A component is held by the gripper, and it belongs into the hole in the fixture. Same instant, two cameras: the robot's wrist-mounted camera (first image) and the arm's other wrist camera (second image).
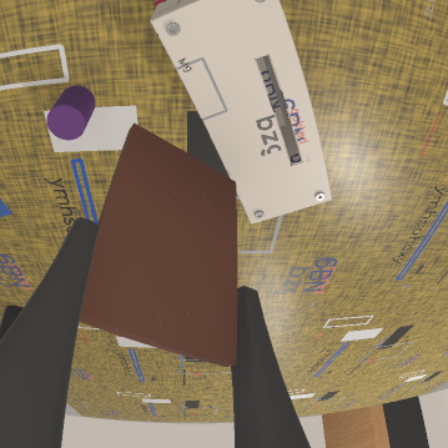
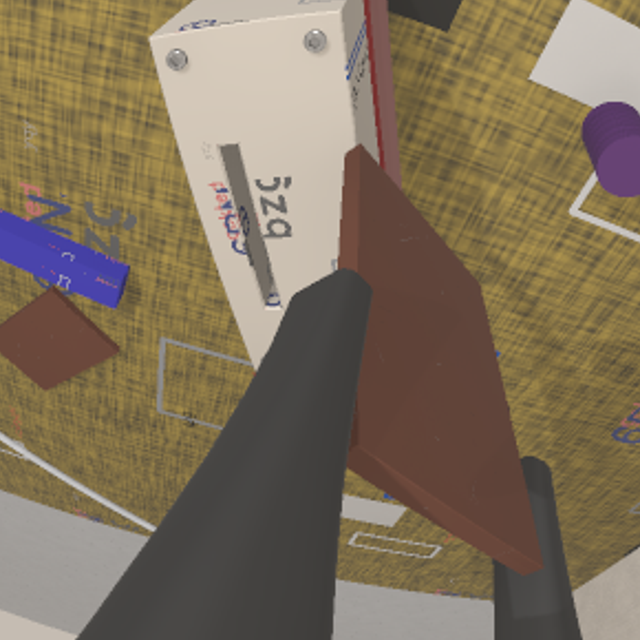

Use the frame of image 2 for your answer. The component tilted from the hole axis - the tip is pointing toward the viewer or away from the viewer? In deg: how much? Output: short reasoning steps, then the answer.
Tip at [418, 223]
50 mm back along its center line: [440, 395]
If it were straight, that would be at [411, 403]
The difference has a component of 12.4 px toward the viewer
At about 3.97 px/mm, that's 12.4 / 3.97 = 3.1 mm
Its rear end leans asin(3.1 / 50) = 4° that way, so its tip points away from the viewer
Final answer: 4° away

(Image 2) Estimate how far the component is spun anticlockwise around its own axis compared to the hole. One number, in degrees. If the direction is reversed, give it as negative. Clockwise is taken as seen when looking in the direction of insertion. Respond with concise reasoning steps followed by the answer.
Across its tip, its midline runs from [410, 228] to [425, 218]
Matched to the hole, that would run from [409, 224] to [427, 222]
So it's rolled about 31° anticlockwise
Final answer: 31

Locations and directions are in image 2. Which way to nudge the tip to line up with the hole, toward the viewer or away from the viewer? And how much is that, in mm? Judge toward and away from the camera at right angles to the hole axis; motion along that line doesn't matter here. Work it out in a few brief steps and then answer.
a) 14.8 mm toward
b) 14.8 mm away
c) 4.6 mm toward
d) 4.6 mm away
Image 2: tip at [418, 223], hole at [251, 234]
Image 1: tip at [185, 156], hole at [282, 115]
Let g be the gap along the axis, d the offset away from image 2's camera, and s the offset to the right in image 2
s ≈ 36.9 mm
In image 2 it looks -15.6 mm out along the axis: 0.64 g + 0.75 d - 0.15 s = -15.6
In image 1 it looks -1.0 mm out along the axis: 0.52 g - 0.77 d - 0.36 s = -1.0
Solving: g = 1.7 mm, d = -14.8 mm
Final answer: b

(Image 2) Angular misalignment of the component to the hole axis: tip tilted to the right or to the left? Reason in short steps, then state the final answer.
Tip at [418, 223]
50 mm back along its center line: [440, 395]
If it were straight, that would be at [411, 403]
The difference has a component of 24.4 px to the right
At about 6.01 px/mm, that's 24.4 / 6.01 = 4.1 mm
Its rear end leans asin(4.1 / 50) = 5° that way, so its tip points to the left
Final answer: left

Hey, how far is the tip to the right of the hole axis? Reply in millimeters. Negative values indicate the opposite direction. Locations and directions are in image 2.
36.9
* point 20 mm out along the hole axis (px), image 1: [295, 144]
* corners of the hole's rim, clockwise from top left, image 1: [255, 59], [268, 55], [301, 161], [291, 164]
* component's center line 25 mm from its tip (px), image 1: [178, 203]
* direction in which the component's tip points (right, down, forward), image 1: [0.09, -0.77, 0.64]
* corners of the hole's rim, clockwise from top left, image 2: [218, 147], [237, 145], [281, 307], [265, 308]
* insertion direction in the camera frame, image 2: [-0.03, -0.70, 0.71]
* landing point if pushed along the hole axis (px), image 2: [418, 218]
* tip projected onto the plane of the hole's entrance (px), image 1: [185, 153]
